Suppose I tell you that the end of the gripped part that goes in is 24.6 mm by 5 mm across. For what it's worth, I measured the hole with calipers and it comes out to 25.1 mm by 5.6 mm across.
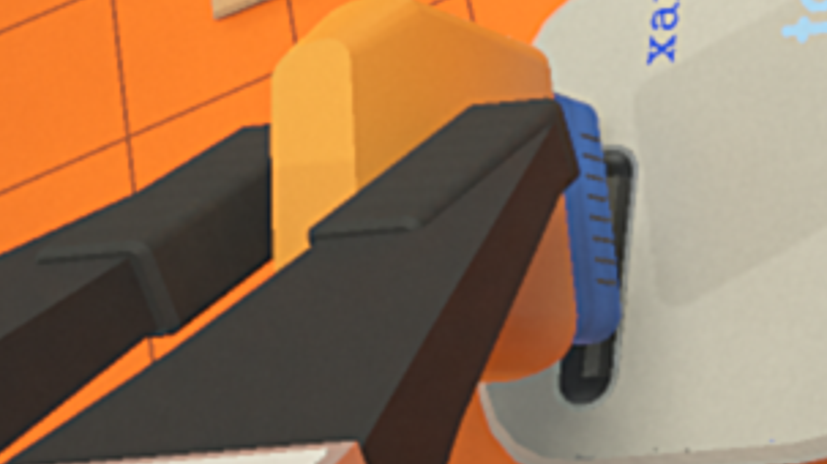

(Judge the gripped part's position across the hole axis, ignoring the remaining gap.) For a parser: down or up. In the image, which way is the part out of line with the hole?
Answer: up
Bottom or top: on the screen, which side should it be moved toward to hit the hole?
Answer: bottom
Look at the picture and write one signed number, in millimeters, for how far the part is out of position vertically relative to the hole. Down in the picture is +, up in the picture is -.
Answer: -5.0 mm
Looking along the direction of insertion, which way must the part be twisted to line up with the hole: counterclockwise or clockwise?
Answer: clockwise
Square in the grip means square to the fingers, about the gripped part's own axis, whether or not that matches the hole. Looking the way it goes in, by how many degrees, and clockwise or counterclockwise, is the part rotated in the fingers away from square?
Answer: It's rotated 13° counterclockwise away from square.
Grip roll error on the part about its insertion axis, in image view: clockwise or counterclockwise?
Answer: counterclockwise
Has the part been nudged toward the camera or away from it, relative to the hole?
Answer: Away from it
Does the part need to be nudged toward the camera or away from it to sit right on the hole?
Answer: Toward it
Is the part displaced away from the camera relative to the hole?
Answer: Yes
